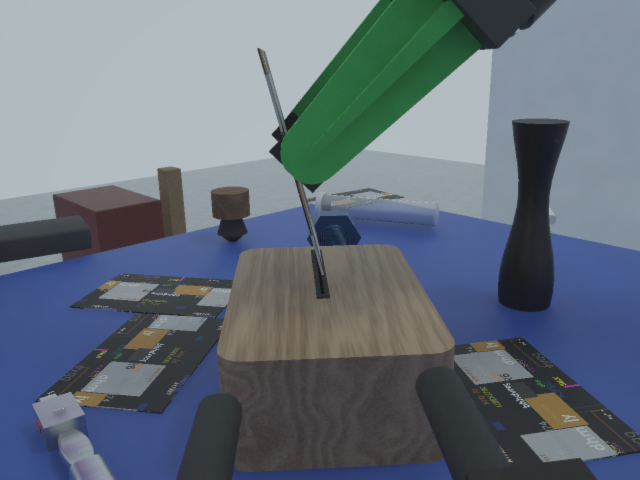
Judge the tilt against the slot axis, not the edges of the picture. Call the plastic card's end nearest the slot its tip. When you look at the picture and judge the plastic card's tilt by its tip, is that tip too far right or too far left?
The tip is too far right.
